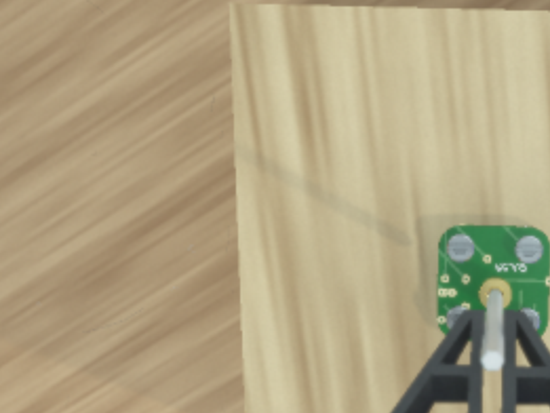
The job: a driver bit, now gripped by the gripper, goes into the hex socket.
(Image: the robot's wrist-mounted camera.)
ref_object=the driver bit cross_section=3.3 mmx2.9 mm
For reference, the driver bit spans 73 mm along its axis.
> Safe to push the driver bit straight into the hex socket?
Yes. It's lined up and straight, so push it straight in.

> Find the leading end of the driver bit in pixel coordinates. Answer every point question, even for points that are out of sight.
[495, 296]

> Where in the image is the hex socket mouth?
[495, 294]

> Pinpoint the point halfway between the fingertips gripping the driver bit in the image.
[493, 318]

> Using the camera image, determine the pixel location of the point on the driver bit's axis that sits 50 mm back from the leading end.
[493, 333]

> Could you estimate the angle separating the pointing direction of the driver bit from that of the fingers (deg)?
43°

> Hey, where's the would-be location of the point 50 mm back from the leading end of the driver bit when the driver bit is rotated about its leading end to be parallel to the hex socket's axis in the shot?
[494, 331]

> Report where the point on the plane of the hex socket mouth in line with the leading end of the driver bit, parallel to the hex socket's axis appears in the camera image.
[495, 293]
